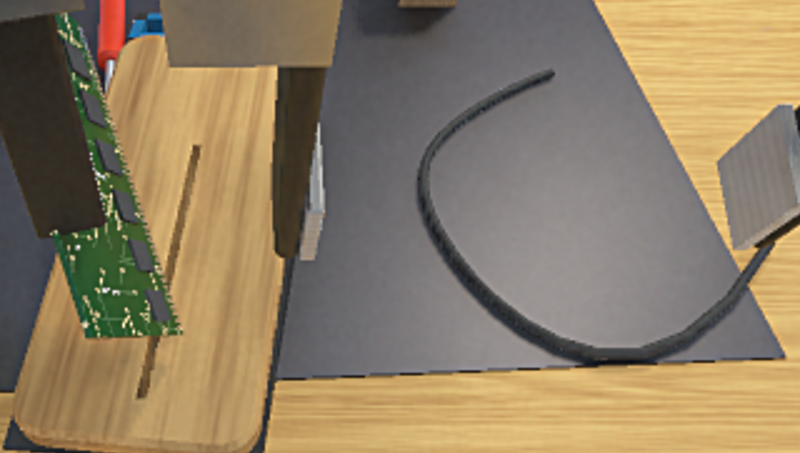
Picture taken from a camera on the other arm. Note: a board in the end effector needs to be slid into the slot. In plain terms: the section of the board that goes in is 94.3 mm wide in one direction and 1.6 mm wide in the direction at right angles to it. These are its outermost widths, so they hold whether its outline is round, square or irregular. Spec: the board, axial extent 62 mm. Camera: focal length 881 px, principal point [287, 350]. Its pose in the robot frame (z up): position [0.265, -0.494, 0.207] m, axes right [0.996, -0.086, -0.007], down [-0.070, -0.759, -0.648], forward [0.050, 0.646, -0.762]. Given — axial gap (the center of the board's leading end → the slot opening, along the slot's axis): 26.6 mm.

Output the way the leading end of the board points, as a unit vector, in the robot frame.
[0.26, 0.64, -0.73]

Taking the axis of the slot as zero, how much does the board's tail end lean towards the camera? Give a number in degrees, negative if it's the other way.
28

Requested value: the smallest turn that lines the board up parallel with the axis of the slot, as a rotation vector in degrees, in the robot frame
[-30, 14, 1]

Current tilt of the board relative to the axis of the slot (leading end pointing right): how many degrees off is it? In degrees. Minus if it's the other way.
18

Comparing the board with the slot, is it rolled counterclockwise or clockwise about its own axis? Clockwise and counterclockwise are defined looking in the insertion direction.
counterclockwise

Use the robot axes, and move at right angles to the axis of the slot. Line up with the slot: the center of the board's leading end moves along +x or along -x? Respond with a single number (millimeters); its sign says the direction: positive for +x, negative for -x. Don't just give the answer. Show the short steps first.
Move right ≈ 5.9 mm, along [0.98, 0.18, 0.07]
Move farther from the camera ≈ -11.4 mm, along [-0.19, 0.97, 0.16]
x: 5.9 × 0.98 + -11.4 × -0.19 = 7.9 mm
So: 7.9

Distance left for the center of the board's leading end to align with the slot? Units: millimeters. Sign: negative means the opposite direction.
-5.9

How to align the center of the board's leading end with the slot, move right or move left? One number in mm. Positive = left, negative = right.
-5.9

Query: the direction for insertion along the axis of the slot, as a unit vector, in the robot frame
[0.04, 0.17, -0.98]

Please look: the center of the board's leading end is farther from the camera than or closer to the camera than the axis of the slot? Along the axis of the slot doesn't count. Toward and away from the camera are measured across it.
farther

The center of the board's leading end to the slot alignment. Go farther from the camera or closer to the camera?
closer

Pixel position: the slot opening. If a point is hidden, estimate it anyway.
[171, 260]

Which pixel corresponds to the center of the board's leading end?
[129, 179]

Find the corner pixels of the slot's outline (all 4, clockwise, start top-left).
[192, 147], [200, 147], [146, 394], [136, 394]

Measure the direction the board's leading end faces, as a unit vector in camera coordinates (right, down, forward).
[0.21, -0.03, 0.98]

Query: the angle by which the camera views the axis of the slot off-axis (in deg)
37

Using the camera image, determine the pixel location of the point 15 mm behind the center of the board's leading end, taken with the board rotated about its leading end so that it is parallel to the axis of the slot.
[119, 141]

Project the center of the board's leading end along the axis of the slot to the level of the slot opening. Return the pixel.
[145, 236]
